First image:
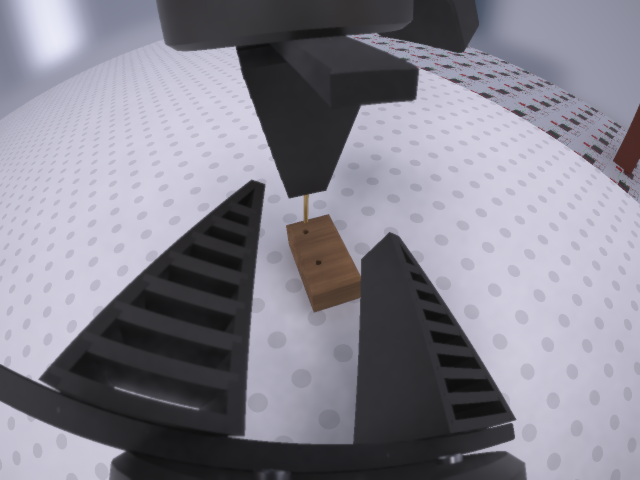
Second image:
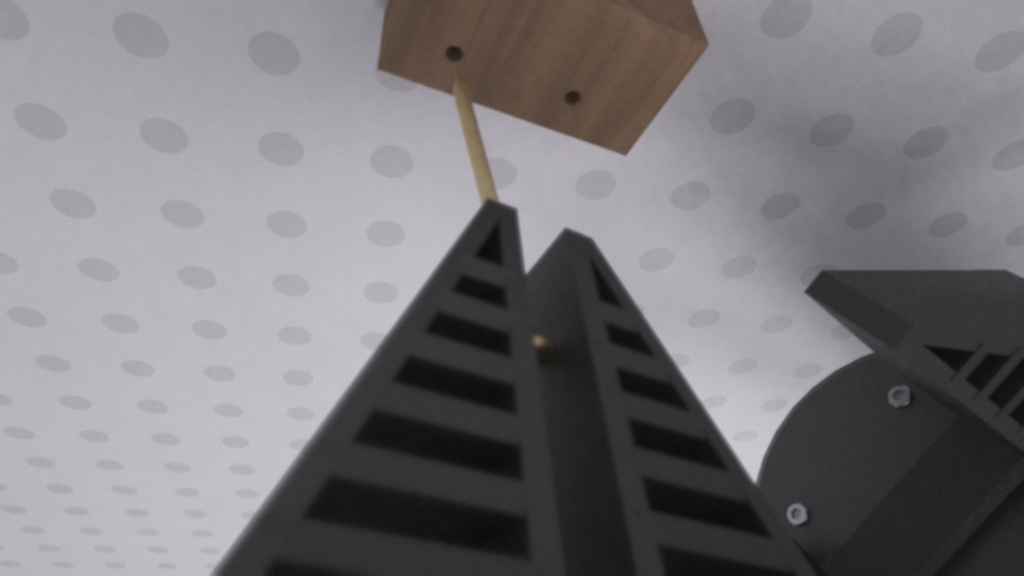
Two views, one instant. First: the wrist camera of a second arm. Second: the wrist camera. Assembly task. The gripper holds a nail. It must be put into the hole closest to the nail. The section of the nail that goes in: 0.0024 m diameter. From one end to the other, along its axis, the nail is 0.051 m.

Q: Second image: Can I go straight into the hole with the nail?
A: Not yet. Swing the nail's rear end 10° left and 3° toward the camera, pivoting on its tip. Then slide it straight in.

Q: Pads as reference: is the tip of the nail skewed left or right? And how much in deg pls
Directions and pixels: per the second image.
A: left, 13°

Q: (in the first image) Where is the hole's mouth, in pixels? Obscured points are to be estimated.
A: (305, 231)

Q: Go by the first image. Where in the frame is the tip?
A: (305, 224)

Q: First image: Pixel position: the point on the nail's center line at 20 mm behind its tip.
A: (306, 200)

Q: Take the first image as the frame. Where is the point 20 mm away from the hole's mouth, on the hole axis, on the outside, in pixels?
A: (303, 204)

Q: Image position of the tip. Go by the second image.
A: (456, 74)

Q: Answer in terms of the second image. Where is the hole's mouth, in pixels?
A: (454, 55)

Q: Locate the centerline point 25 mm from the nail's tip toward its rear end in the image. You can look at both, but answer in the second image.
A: (487, 191)

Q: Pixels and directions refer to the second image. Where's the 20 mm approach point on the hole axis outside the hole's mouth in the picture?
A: (453, 137)

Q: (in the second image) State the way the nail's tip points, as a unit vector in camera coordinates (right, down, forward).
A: [-0.21, -0.80, 0.56]

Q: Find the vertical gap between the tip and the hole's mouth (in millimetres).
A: 5 mm

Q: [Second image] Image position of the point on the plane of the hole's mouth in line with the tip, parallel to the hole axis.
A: (456, 54)

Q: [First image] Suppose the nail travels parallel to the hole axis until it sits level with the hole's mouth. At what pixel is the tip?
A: (306, 231)
